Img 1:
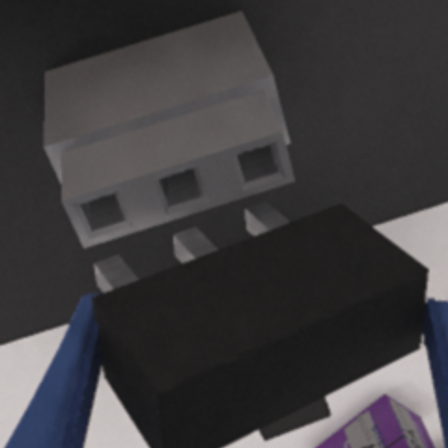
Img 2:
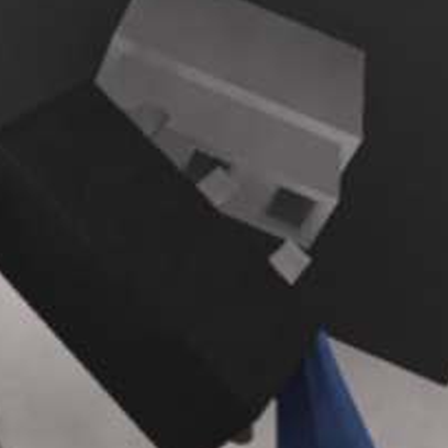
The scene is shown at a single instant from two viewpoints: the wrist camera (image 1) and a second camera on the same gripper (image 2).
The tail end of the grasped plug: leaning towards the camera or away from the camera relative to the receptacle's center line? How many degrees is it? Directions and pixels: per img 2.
Towards, 5°
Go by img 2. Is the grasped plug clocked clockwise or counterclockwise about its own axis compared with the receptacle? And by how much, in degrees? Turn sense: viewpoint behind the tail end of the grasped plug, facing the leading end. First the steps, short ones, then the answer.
Across its leading end, its midline runs from (143, 106) to (301, 267)
Matched to the receptacle, that would run from (133, 124) to (316, 251)
So it's rolled about 13° clockwise
Answer: Clockwise, 13°
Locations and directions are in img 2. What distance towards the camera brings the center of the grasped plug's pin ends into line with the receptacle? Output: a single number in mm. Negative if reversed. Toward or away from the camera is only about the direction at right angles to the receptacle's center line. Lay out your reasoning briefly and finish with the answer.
Img 2: leading end at (221, 185), receptacle at (205, 175)
Img 1: leading end at (185, 241), receptacle at (181, 190)
Let g be the gap along the axis, d the offset away from img 2's camera, and s the offset to the right in img 2
s ≈ 2.2 mm
In img 2 it looks 0.7 mm out along the axis: 0.6 g + 0.8 d - 0.01 s = 0.7
In img 1 it looks 7.2 mm out along the axis: 0.58 g - 0.78 d + 0.23 s = 7.2
Solving: g = 6.4 mm, d = -3.9 mm
Answer: -3.9
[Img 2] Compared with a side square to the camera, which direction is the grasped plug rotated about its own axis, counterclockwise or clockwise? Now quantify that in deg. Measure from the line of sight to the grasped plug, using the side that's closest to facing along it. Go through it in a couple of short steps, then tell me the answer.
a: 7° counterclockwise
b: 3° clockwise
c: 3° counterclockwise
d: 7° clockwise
Across its leading end, its midline runs from (143, 106) to (301, 267)
Square to the camera, that would run from (147, 102) to (297, 271)
So it's rolled about 3° counterclockwise
Answer: c
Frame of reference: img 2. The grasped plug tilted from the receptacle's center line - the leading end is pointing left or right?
Right
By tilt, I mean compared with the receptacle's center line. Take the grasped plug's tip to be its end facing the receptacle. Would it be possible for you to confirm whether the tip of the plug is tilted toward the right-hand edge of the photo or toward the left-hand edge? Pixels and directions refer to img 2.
It is tilted toward the right-hand edge.
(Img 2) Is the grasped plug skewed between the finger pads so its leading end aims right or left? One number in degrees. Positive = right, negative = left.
33
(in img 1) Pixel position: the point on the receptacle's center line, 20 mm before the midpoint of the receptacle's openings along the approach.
(201, 279)
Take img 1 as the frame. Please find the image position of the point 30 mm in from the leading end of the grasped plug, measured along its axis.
(304, 367)
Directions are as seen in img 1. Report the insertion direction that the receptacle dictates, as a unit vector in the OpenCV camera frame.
[-0.20, -0.53, 0.82]
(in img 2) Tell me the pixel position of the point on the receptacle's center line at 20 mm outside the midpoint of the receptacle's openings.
(178, 276)
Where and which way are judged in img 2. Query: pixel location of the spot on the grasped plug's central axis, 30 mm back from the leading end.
(86, 304)
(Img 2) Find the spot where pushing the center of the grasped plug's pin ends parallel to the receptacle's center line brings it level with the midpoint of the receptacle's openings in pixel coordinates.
(228, 156)
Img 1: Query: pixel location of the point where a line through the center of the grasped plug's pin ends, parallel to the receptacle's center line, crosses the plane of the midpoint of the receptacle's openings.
(179, 215)
